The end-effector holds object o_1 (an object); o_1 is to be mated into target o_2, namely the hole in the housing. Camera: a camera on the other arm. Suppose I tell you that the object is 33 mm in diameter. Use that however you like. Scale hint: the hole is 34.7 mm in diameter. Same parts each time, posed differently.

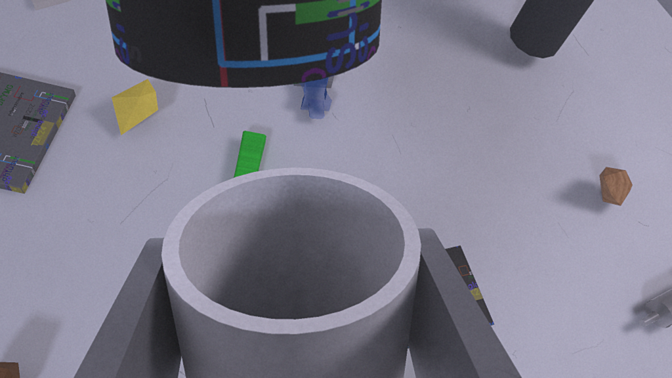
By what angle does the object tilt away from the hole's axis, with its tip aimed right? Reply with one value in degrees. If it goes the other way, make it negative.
0

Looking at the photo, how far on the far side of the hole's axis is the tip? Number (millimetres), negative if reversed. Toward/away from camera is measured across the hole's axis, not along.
3

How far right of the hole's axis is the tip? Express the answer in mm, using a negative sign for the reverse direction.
-5

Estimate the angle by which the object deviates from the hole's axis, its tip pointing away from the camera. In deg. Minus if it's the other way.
-3

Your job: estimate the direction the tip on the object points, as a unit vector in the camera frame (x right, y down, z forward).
[-0.02, 0.85, 0.52]

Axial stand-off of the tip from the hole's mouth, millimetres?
30 mm

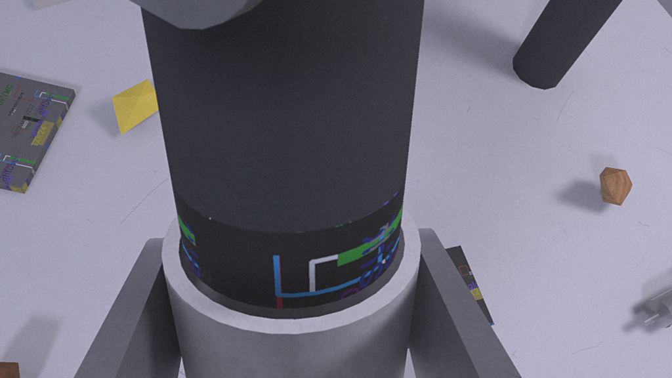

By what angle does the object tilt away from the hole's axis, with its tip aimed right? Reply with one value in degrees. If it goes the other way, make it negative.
0

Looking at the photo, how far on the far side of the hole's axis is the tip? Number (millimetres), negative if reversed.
0

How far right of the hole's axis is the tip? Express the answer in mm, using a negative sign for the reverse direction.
0

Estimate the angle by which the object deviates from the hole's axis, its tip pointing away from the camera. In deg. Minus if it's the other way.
0

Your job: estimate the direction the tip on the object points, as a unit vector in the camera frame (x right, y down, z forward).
[-0.02, 0.82, 0.57]

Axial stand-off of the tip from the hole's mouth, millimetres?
1 mm

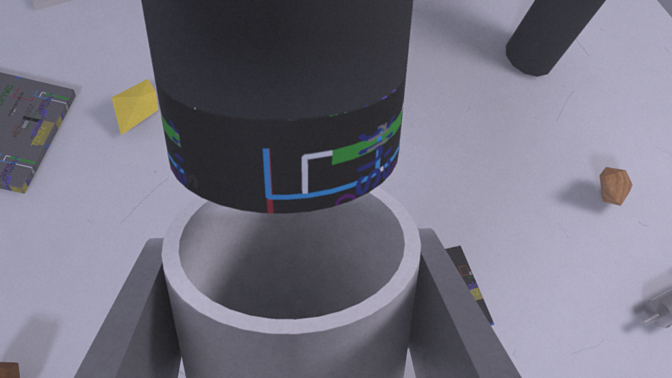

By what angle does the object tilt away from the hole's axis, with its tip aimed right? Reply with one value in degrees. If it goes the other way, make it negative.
0

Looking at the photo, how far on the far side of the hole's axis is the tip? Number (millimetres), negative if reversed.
3

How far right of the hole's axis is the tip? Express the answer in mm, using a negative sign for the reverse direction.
-1

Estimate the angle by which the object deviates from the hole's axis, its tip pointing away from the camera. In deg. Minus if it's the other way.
0

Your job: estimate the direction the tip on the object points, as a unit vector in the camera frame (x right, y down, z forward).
[-0.02, 0.83, 0.56]

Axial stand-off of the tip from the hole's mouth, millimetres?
14 mm

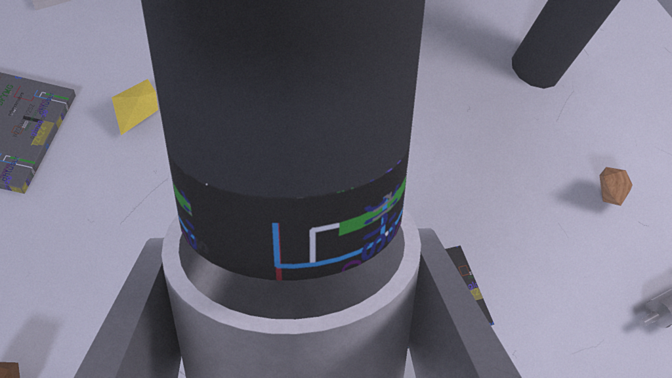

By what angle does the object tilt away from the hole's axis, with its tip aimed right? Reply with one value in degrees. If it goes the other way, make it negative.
0

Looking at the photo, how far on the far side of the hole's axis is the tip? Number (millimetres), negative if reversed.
0

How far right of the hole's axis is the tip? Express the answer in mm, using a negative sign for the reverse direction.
0

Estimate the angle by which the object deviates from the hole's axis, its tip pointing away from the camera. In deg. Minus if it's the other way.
0

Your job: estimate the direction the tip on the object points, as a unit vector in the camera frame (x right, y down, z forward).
[-0.02, 0.83, 0.56]

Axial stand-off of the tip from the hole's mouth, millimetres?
6 mm

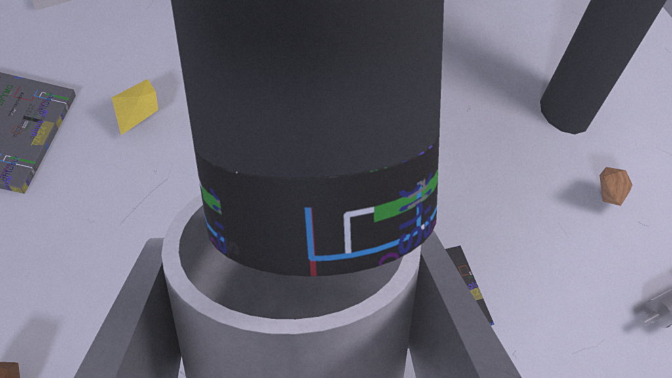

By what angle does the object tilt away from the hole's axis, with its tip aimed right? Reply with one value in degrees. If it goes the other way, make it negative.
3

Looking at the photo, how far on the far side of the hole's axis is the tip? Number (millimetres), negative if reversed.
-3

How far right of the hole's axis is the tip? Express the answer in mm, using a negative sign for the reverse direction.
4

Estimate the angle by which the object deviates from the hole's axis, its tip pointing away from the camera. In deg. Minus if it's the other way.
-10

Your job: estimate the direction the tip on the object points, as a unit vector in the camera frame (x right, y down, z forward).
[0.04, 0.91, 0.42]

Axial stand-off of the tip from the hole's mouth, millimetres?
6 mm

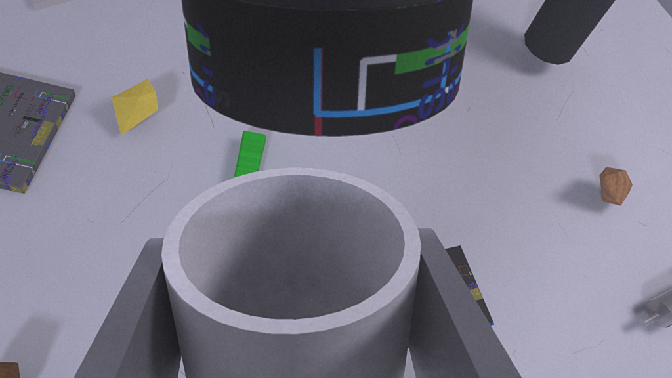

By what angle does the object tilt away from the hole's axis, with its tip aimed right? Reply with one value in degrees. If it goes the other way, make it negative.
-1

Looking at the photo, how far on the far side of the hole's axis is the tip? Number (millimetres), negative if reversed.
-2

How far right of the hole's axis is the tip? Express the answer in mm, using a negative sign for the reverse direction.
5

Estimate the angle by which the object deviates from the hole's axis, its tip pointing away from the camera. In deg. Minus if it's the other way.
-1

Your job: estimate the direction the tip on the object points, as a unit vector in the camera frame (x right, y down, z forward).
[-0.03, 0.83, 0.55]

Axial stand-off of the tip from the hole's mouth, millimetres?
27 mm

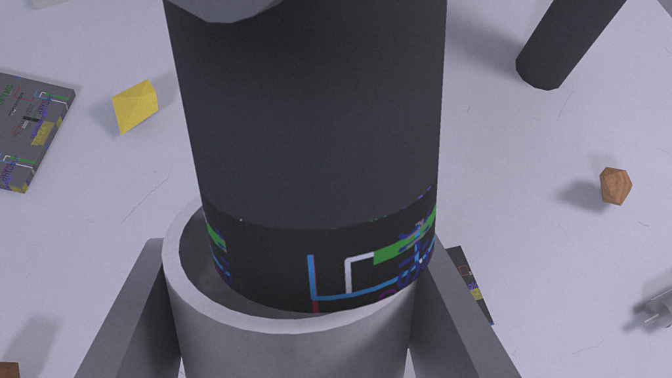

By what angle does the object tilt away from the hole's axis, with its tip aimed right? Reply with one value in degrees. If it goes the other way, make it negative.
3

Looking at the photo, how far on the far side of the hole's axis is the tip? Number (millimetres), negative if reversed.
-3

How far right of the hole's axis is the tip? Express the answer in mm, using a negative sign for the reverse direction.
5

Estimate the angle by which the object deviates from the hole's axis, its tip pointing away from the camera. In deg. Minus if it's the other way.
-4

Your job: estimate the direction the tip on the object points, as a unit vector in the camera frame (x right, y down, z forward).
[0.04, 0.86, 0.51]

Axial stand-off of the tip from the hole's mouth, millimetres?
2 mm

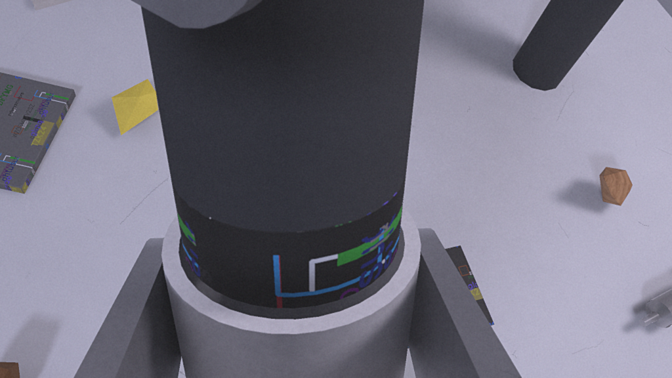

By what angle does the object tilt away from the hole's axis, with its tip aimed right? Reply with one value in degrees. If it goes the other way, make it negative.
0

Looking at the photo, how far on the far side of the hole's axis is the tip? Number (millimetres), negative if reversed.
0

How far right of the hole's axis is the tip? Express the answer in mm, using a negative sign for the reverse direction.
0

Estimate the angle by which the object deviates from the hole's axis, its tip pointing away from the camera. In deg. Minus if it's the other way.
0

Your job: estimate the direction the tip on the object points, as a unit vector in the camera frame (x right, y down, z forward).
[-0.02, 0.82, 0.57]

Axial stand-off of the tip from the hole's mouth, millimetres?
1 mm
